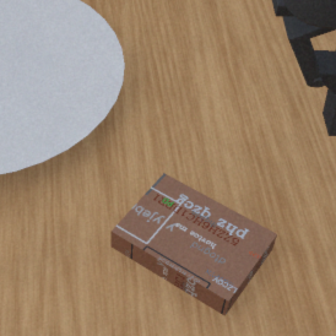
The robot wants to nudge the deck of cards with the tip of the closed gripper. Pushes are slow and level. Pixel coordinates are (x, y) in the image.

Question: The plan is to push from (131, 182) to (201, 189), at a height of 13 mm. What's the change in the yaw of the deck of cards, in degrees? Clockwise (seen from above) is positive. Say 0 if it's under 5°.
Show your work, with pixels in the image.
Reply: In the image, it goes mostly right.
The center of mass is at (192, 240).
The push's line passes above the center of mass.
Pushing right, above the center of mass, turns it clockwise.
Answer: 34
